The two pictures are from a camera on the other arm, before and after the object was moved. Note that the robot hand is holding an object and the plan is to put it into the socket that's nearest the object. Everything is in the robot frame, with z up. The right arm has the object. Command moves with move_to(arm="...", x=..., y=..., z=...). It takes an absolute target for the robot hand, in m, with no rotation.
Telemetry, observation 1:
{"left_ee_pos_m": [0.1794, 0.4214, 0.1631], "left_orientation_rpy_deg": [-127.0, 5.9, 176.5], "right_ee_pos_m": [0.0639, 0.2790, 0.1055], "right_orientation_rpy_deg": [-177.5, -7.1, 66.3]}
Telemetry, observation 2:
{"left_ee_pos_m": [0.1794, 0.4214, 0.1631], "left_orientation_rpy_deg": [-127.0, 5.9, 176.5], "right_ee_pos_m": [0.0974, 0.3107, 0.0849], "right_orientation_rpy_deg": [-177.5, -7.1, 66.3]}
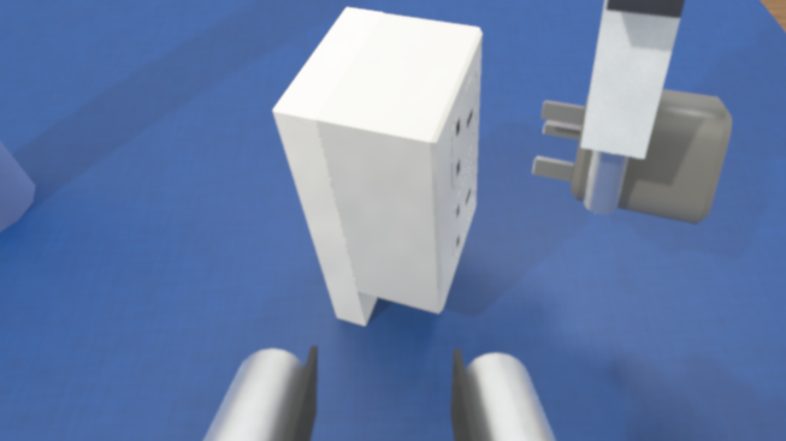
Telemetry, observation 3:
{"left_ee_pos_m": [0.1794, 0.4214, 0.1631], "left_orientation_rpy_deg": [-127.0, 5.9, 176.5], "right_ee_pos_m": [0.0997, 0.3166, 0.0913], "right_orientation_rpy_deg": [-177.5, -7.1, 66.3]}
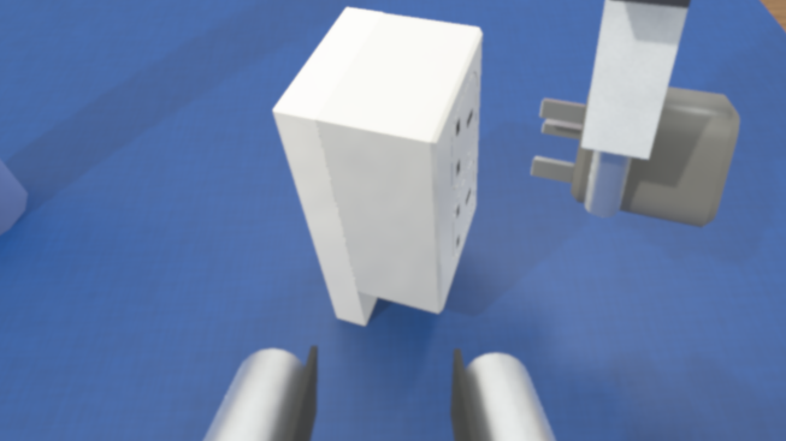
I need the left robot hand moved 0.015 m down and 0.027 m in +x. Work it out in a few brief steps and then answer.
Now at [0.1794, 0.4214, 0.1631]
Move by [0.0270, 0.0000, -0.0150]
x: 0.1794 + 0.0270 = 0.2064
y: 0.4214 + 0.0000 = 0.4214
z: 0.1631 - 0.0150 = 0.1481
So: move_to(arm="left", x=0.2064, y=0.4214, z=0.1481)

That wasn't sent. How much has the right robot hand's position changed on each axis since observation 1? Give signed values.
[0.0358, 0.0376, -0.0142]
